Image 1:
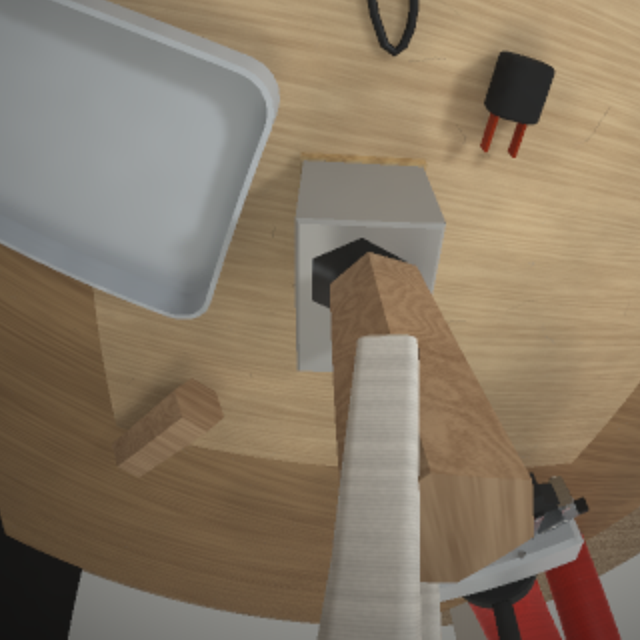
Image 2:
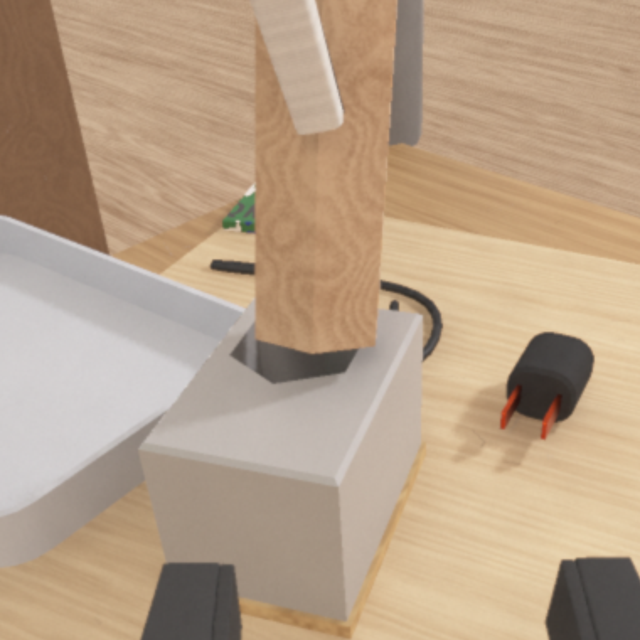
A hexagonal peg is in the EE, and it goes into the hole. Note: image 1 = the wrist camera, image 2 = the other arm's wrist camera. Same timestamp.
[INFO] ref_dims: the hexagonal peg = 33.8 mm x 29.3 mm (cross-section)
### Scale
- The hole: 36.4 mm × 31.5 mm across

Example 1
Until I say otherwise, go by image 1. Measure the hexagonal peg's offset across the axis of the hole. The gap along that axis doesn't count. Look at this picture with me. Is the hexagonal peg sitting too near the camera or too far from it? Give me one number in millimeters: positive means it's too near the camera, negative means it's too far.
-3 mm
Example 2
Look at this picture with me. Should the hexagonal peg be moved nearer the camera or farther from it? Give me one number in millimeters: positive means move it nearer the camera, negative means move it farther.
+3 mm
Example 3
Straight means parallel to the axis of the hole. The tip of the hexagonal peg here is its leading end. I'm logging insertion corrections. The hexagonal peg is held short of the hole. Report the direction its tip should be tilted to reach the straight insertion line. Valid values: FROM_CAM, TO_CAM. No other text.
TO_CAM
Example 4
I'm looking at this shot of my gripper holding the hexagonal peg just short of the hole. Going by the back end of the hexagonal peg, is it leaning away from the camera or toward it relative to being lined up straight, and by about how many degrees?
Toward the camera, 16°
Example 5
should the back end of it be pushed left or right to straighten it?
left
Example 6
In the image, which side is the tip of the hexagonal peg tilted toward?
Left
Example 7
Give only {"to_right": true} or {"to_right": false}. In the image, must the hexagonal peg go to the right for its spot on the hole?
{"to_right": false}
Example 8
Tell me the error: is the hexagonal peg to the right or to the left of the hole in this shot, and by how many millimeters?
To the right, 6 millimeters
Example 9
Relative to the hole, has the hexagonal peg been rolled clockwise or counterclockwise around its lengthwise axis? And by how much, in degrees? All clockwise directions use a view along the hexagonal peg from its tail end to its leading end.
Counterclockwise, 15 degrees
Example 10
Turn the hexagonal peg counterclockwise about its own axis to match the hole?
No
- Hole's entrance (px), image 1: [358, 281]
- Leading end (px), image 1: [378, 297]
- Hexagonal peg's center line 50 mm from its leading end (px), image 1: [400, 381]
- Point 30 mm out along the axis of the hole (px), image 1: [363, 344]
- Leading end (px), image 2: [318, 332]
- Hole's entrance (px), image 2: [298, 344]
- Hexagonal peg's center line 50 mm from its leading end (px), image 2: [325, 119]
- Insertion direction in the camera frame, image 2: [0.05, 0.75, 0.67]
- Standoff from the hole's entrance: 6 mm
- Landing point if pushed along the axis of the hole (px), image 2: [319, 352]
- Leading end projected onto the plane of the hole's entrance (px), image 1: [376, 286]
